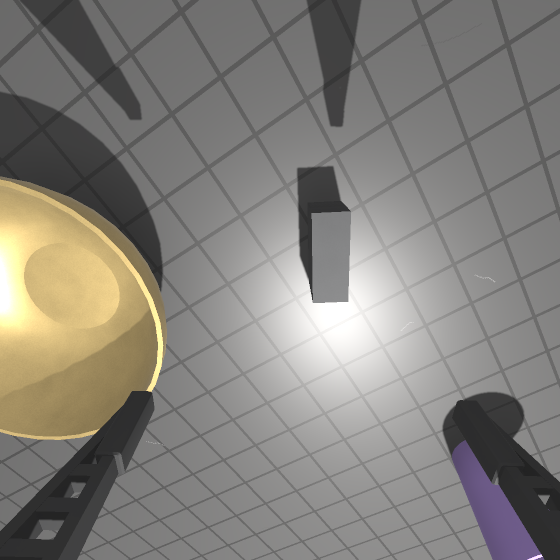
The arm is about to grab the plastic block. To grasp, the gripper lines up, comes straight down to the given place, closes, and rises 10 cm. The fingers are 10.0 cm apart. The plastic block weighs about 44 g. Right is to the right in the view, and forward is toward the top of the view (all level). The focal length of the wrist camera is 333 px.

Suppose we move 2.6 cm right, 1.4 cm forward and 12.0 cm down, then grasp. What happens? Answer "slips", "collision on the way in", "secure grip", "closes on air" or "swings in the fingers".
secure grip

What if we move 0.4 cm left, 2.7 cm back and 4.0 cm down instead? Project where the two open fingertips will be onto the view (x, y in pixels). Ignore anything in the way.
[183, 383] and [393, 389]

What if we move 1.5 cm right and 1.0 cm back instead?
[201, 424] and [491, 432]
